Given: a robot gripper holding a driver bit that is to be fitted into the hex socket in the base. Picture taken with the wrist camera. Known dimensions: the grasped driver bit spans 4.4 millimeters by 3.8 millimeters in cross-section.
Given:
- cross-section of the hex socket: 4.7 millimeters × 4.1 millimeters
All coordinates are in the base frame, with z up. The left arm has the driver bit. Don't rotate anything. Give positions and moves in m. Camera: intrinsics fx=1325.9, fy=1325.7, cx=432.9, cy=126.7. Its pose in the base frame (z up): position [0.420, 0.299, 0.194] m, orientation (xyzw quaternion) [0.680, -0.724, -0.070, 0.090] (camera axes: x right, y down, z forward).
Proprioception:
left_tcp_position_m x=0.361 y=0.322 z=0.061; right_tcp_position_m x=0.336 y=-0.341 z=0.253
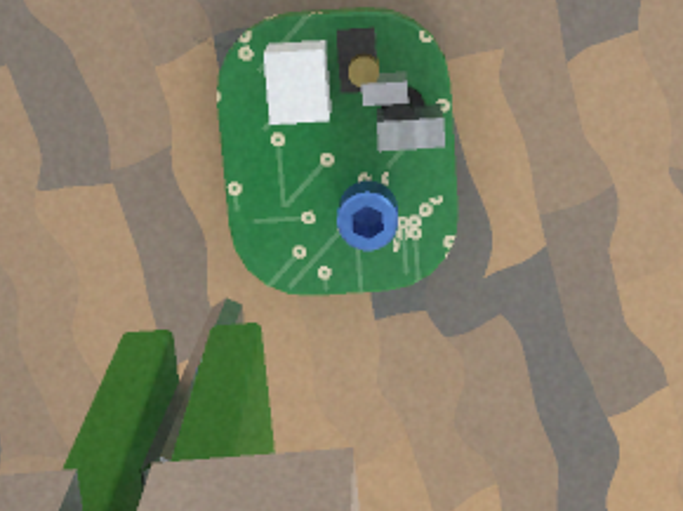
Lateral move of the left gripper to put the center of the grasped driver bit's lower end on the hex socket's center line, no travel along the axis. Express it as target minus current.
x=0.009 y=-0.018 z=0.000

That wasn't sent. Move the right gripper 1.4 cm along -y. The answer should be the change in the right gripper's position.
x=0.000 y=-0.014 z=0.000
